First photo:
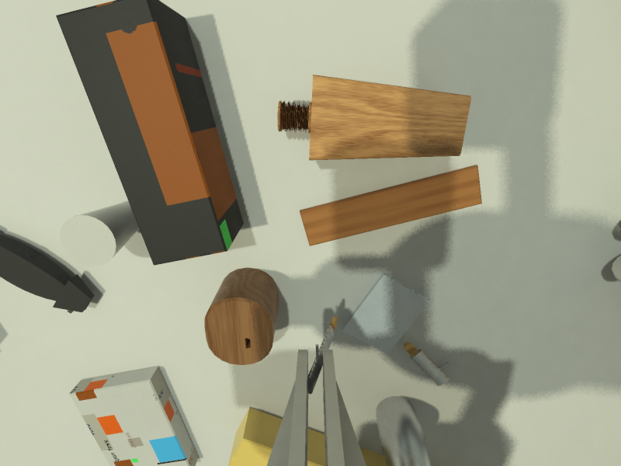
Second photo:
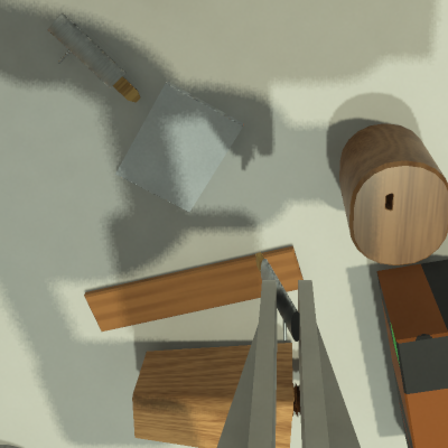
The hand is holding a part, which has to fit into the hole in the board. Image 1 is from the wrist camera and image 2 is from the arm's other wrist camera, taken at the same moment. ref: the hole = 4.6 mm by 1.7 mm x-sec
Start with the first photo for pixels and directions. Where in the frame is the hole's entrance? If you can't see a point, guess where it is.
(247, 343)
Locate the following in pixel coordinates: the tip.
(336, 318)
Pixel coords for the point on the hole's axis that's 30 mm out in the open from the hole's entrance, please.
(229, 409)
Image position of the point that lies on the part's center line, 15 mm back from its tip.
(323, 349)
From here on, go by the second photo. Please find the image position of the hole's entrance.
(389, 202)
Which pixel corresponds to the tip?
(256, 256)
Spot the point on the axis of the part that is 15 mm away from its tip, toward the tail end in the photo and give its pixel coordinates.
(274, 288)
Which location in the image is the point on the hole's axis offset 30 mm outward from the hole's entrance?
(420, 284)
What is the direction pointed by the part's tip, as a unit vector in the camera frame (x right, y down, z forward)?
[-0.30, -0.20, 0.93]
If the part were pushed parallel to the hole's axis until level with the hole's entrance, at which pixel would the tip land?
(257, 248)
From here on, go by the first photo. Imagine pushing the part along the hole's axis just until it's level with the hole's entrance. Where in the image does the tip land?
(335, 312)
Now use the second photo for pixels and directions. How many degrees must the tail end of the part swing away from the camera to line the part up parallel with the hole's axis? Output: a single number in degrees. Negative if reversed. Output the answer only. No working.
5
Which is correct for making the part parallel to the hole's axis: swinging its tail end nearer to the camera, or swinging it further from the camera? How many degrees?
5° further
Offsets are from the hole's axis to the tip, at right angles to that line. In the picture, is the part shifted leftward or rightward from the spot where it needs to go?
It's shifted leftward.
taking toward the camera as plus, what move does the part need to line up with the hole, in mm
+9 mm
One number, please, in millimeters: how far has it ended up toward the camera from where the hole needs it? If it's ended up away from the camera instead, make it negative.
-9 mm
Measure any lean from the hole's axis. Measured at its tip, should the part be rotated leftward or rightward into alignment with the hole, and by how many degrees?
Rightward, 19°
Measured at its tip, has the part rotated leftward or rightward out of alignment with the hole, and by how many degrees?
Leftward, 19°
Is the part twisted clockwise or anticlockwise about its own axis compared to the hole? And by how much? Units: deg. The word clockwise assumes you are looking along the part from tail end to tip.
0°
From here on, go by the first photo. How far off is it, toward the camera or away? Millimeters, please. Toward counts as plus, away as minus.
+16 mm
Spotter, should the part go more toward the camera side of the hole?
No
